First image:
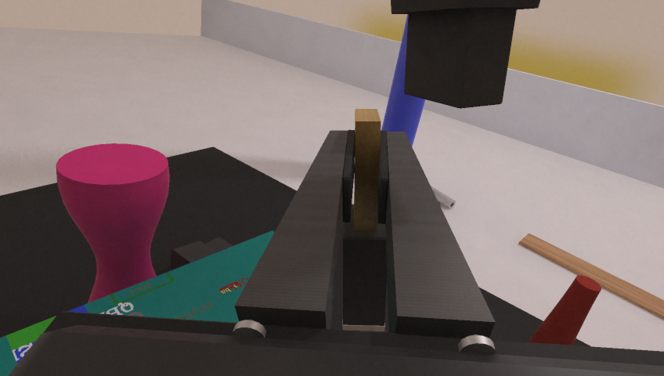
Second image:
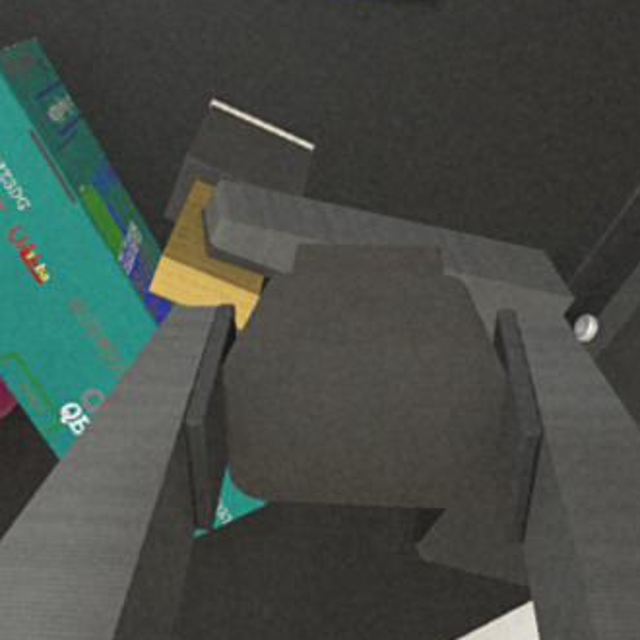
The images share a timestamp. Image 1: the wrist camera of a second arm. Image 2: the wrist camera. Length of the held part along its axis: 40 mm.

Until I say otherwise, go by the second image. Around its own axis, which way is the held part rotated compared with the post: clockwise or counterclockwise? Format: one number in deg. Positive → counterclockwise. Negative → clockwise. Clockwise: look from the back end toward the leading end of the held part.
24
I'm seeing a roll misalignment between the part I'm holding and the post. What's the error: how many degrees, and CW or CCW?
24° CCW
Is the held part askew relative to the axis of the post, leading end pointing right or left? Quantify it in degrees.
0°
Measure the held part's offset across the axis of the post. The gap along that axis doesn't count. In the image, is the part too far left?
No
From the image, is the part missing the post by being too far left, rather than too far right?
No
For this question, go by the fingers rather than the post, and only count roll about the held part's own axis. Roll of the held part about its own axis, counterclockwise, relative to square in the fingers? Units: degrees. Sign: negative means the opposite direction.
0
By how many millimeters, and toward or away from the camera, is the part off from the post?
12.6 mm toward the camera.
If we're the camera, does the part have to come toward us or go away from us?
away from us
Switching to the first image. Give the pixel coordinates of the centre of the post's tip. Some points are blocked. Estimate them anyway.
(366, 114)
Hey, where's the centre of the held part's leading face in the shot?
(448, 98)
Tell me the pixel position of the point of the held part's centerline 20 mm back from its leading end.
(458, 2)
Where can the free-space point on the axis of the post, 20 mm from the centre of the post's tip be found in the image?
(368, 42)
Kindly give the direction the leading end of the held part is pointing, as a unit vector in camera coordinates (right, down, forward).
[0.02, 0.92, 0.39]
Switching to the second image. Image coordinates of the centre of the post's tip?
(203, 293)
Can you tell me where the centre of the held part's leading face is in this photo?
(367, 278)
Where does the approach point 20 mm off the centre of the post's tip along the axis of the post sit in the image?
(183, 354)
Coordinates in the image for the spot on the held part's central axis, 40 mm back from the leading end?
(360, 428)
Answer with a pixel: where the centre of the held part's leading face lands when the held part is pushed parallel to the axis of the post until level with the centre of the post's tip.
(368, 255)
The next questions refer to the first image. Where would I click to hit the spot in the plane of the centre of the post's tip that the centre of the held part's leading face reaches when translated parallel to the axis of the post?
(445, 133)
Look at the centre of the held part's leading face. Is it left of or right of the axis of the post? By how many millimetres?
right, 20.7 mm
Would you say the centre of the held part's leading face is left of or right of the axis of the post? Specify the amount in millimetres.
right, 20.7 mm
